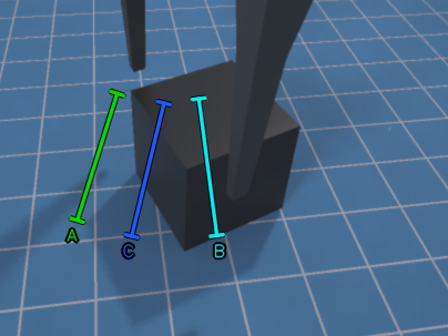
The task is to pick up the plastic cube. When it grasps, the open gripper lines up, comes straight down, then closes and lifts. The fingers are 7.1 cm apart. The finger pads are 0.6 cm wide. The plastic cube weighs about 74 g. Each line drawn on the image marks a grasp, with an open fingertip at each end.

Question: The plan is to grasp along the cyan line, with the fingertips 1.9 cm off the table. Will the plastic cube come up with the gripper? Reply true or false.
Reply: true
